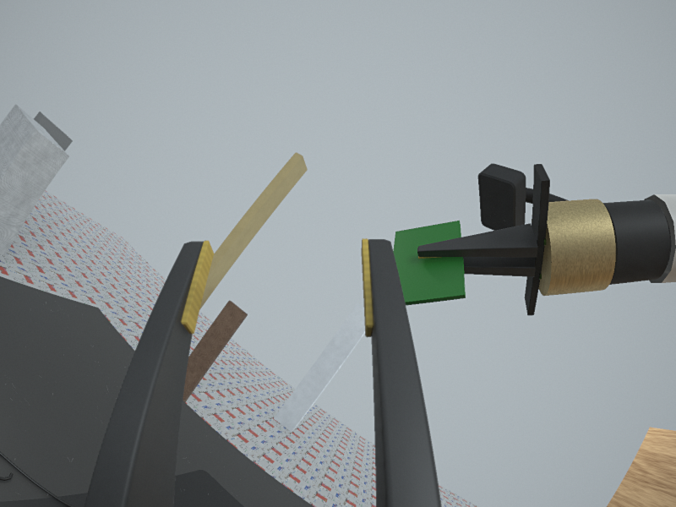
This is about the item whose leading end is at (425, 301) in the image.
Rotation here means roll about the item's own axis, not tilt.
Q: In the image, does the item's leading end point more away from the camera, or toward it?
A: toward
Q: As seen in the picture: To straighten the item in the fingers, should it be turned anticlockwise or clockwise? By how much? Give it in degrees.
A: 6° clockwise
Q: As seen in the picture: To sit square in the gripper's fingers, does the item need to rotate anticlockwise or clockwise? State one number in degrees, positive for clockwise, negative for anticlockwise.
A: +6
